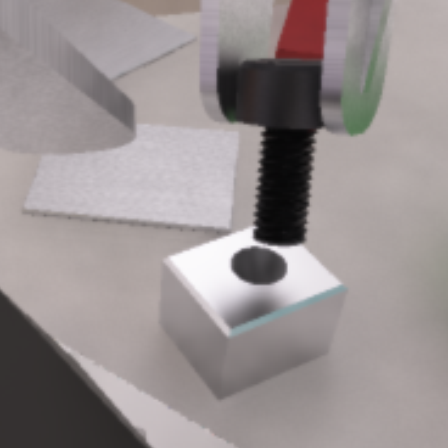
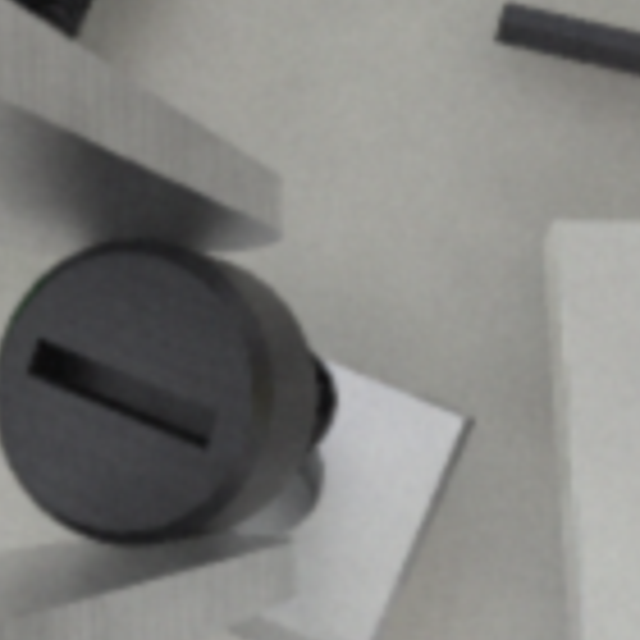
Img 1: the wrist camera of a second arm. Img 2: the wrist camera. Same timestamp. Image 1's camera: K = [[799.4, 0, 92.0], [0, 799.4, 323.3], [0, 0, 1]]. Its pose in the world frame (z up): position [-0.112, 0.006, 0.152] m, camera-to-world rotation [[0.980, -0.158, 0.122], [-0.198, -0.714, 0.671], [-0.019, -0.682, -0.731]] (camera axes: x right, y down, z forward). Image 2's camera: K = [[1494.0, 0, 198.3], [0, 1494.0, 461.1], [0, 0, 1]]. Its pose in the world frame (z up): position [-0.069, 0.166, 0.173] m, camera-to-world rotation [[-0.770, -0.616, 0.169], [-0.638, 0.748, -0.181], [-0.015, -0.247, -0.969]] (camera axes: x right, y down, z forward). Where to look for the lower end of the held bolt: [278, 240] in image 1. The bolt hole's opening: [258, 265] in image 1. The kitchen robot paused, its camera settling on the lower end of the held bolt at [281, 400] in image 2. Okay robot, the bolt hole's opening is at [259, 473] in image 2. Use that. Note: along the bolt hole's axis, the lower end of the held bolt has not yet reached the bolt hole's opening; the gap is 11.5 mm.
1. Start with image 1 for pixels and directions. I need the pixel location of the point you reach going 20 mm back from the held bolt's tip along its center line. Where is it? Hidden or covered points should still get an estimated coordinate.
[287, 148]
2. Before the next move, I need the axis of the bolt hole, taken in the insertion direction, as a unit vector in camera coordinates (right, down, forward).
[0.02, 0.68, 0.73]
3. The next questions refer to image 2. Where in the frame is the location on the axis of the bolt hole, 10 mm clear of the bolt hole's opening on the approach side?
[261, 448]
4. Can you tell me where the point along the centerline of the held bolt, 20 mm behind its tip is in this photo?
[206, 397]
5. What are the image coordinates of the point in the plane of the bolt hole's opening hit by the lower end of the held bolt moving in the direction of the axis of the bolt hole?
[276, 432]
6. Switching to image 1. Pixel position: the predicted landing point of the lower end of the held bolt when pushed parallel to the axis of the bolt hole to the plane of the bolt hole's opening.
[271, 277]
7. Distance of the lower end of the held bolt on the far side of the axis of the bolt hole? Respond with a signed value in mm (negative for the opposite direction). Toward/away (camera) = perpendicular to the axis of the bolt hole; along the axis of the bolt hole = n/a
-3.5
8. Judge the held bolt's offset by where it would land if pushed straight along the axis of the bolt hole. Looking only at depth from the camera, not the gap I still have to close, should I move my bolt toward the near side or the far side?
Toward the far side.
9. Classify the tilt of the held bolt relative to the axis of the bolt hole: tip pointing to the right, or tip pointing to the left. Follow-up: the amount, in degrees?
5 degrees right
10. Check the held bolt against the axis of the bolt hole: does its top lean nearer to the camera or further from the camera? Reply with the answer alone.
Further
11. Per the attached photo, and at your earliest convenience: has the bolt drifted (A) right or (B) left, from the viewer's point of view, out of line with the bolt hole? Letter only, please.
A
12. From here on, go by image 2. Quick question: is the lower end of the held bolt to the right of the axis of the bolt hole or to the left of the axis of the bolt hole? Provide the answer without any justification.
Right
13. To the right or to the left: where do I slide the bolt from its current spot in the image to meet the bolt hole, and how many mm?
To the left, 1.9 mm
